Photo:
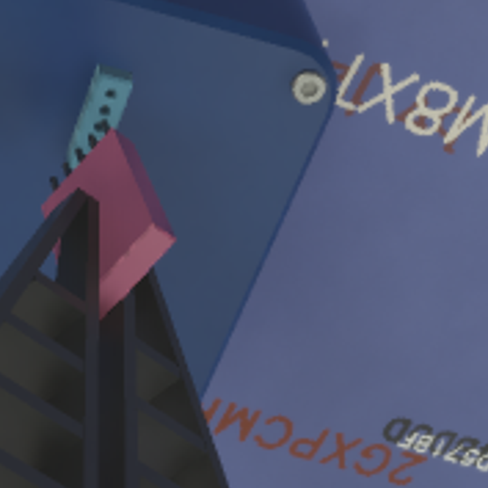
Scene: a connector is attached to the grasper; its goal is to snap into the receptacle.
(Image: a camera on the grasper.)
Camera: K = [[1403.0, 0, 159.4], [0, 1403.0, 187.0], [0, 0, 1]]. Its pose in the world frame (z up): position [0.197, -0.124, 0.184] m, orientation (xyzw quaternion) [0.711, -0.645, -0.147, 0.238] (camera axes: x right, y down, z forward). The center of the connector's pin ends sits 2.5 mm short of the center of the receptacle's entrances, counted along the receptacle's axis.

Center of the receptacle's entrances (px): (99, 127)
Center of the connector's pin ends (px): (78, 151)
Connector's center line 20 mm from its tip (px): (103, 219)
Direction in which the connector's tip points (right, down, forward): [-0.20, -0.43, 0.88]
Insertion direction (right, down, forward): [-0.10, -0.53, 0.84]
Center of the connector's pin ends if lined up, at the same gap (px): (100, 136)

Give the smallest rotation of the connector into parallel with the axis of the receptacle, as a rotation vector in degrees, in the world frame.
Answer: [-5, -7, 0]

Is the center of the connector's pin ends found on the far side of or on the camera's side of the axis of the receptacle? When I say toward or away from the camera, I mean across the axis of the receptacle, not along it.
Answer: Far side

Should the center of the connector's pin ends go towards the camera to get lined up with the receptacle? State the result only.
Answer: Yes

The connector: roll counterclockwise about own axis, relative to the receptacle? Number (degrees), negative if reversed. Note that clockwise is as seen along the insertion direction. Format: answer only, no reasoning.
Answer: -24

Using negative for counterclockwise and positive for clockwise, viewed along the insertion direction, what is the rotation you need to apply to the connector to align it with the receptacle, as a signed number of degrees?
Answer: -24°

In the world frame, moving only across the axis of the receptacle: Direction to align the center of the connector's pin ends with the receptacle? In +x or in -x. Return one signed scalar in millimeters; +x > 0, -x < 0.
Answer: +2.4

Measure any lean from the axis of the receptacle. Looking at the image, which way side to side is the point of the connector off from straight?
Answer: Left

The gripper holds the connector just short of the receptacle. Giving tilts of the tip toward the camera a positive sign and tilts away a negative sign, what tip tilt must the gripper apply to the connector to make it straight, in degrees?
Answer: +6°

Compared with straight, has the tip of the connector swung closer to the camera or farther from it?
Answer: farther

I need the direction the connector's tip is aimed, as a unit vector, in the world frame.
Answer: [-0.12, 0.08, -0.99]

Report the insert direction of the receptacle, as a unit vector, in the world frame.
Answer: [0.00, 0.00, -1.00]
